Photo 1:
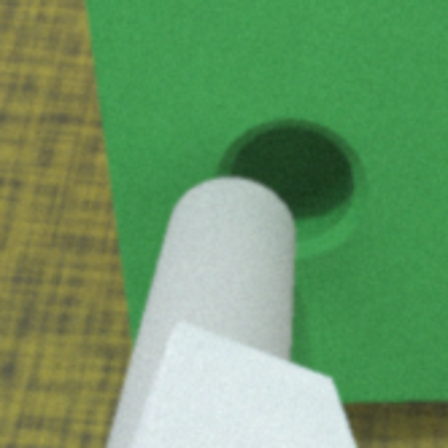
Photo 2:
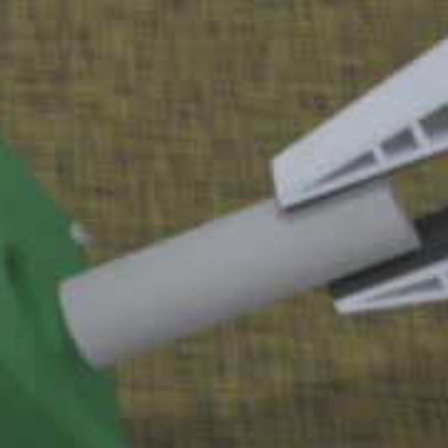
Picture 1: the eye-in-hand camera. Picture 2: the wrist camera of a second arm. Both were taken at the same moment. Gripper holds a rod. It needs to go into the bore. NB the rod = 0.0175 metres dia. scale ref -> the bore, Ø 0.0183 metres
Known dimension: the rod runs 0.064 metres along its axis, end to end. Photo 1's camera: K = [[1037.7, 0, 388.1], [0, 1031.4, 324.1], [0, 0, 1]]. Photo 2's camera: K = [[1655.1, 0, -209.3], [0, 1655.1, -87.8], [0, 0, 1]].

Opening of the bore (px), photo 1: (291, 191)
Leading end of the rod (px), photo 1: (232, 235)
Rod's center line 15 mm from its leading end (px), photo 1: (224, 289)
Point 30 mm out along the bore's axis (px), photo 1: (287, 293)
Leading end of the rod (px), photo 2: (81, 324)
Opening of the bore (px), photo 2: (32, 295)
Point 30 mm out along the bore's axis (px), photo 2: (170, 239)
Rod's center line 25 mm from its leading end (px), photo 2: (200, 277)
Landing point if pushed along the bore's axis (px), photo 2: (45, 338)
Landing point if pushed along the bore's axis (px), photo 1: (236, 212)
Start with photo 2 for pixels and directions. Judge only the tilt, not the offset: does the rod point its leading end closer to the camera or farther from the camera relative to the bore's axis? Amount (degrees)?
0°
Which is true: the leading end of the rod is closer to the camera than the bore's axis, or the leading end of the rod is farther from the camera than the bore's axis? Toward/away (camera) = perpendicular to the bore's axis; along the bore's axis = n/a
Closer
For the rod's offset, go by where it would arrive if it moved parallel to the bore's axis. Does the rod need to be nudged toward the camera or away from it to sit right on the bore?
Away from it
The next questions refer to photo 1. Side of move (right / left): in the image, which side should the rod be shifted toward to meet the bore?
Right
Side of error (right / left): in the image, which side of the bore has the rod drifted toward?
Left
